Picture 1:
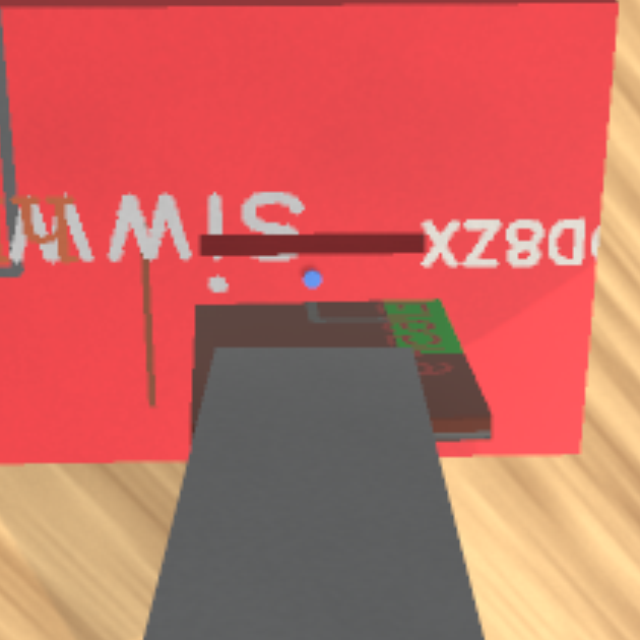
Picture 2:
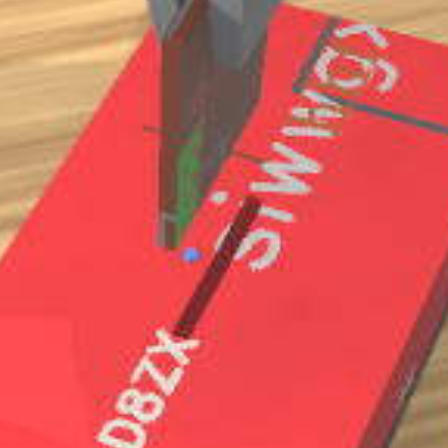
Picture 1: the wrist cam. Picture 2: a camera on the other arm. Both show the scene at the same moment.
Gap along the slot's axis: 17 mm
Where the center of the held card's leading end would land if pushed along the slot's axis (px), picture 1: (312, 243)
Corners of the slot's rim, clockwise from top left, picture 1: (199, 235), (425, 232), (424, 253), (199, 256)

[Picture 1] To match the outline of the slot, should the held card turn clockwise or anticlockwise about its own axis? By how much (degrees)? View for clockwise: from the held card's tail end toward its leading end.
0°
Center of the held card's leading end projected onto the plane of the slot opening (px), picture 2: (220, 265)

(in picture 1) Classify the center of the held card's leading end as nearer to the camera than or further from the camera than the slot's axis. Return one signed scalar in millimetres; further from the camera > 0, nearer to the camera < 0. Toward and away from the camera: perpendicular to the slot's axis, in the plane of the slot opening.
0

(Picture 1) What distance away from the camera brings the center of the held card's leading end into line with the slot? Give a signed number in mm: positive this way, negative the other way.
0
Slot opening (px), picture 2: (219, 265)
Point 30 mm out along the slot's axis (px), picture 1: (323, 377)

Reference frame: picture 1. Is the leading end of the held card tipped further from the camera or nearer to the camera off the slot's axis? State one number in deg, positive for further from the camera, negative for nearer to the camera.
9

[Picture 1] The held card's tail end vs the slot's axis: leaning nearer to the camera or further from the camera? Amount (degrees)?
9° nearer
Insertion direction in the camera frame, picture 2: [0.06, 0.45, 0.89]
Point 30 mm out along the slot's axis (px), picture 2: (199, 84)
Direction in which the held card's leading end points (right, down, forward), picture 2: [-0.07, 0.37, 0.93]
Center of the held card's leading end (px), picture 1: (318, 311)
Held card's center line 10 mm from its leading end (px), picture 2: (214, 113)
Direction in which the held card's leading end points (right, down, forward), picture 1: [-0.06, -0.30, 0.95]
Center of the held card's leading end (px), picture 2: (210, 172)
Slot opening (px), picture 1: (312, 244)
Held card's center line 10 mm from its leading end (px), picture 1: (324, 344)
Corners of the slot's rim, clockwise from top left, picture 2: (248, 194), (265, 199), (188, 340), (170, 334)

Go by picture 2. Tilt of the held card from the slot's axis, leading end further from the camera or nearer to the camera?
Further

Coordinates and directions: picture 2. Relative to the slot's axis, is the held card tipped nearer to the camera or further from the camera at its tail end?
Nearer
